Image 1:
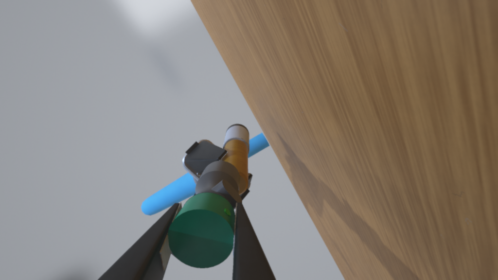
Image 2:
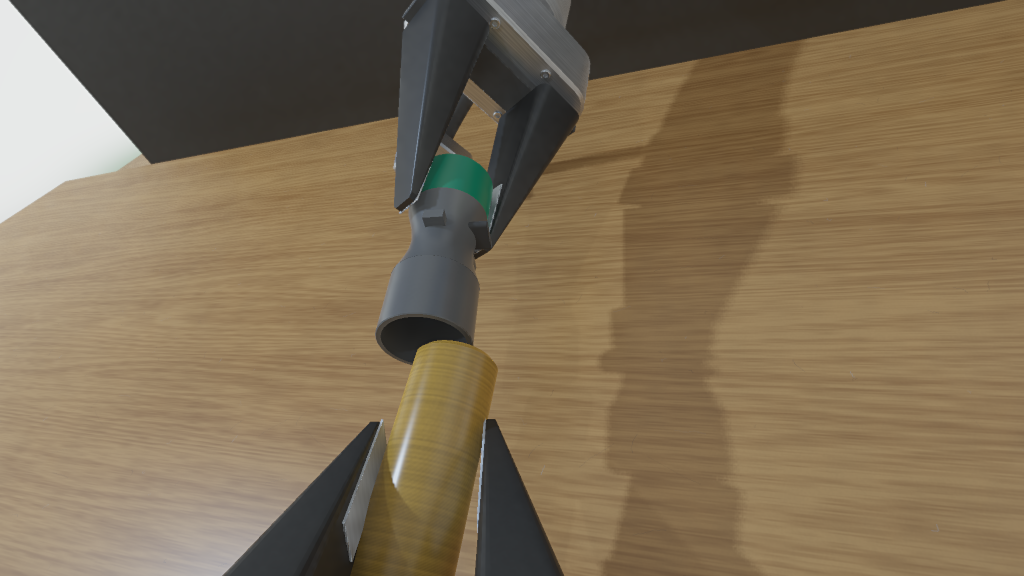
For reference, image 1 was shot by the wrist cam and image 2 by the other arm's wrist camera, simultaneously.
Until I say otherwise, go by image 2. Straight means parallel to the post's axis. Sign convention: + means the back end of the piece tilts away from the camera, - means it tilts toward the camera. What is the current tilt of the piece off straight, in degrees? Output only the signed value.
+8
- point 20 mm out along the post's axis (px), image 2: (472, 304)
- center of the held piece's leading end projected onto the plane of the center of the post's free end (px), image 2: (422, 350)
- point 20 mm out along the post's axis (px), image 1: (231, 199)
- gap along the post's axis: 2.7 mm

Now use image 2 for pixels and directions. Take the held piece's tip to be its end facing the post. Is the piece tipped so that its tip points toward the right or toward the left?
Its tip points toward the right.

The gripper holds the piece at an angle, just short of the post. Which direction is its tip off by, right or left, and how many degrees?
Right, 6 degrees
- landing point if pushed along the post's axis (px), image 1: (221, 177)
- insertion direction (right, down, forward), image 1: [-0.02, -0.38, 0.92]
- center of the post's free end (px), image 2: (458, 357)
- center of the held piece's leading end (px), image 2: (424, 342)
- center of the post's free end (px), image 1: (232, 184)
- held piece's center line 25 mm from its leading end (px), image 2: (435, 283)

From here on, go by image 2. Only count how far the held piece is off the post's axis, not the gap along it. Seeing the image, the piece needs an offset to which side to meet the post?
The right

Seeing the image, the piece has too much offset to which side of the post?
The left
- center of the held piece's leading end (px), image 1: (221, 178)
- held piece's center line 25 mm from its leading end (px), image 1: (216, 192)

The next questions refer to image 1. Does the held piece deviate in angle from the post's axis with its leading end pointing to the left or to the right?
right

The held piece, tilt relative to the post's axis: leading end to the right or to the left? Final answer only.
right

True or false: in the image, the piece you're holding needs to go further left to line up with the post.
False

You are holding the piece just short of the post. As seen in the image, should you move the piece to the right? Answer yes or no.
Yes
